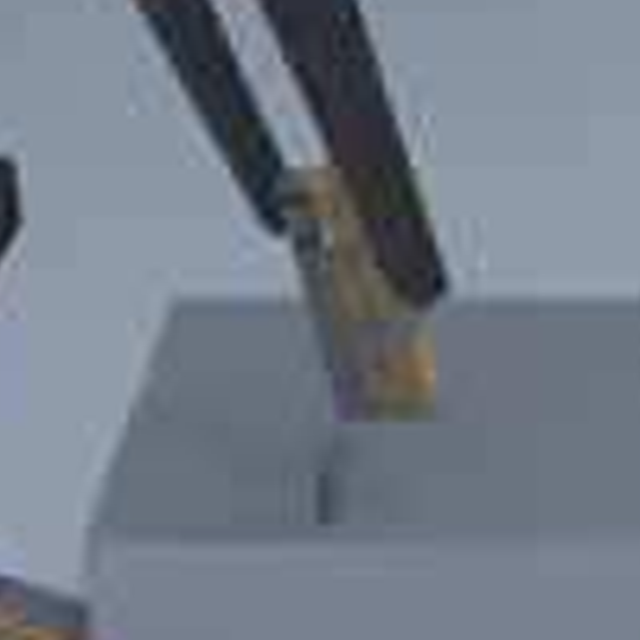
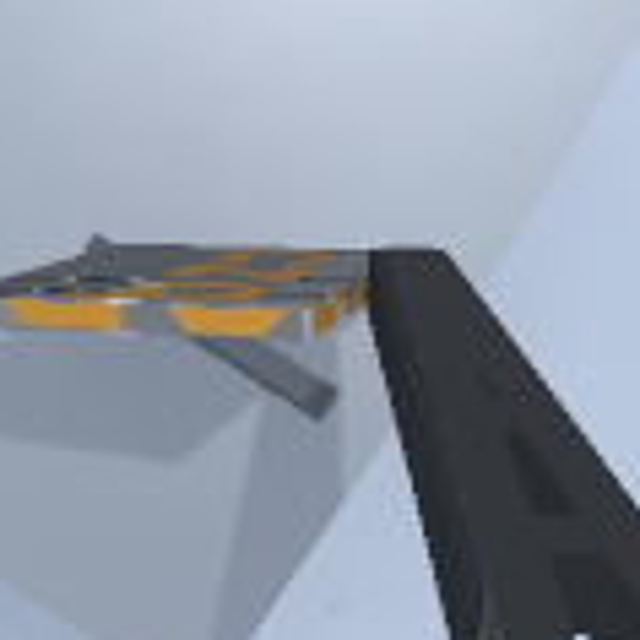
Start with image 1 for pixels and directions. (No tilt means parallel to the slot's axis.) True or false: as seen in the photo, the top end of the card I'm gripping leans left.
True
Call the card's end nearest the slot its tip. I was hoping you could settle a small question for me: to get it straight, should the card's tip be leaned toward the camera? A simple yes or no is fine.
No
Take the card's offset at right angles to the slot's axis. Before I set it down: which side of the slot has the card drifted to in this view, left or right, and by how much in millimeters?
Right, 7.2 millimeters
